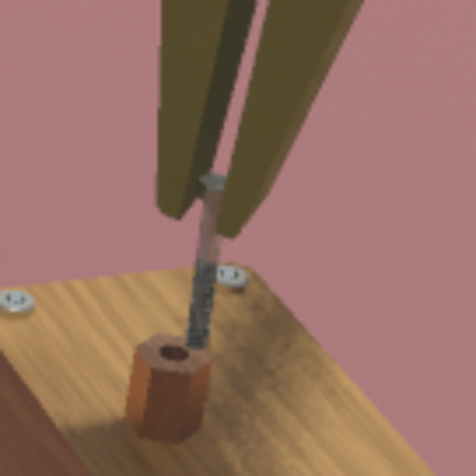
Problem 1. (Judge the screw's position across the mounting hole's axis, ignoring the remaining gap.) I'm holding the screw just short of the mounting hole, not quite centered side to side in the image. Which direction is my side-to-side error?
Rightward.
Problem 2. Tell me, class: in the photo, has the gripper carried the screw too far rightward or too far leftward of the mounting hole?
It has carried it too far rightward.
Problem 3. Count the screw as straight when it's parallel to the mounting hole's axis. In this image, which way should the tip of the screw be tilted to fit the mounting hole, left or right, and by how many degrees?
Left, 2.0 degrees
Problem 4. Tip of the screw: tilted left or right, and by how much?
Right by 2.0°
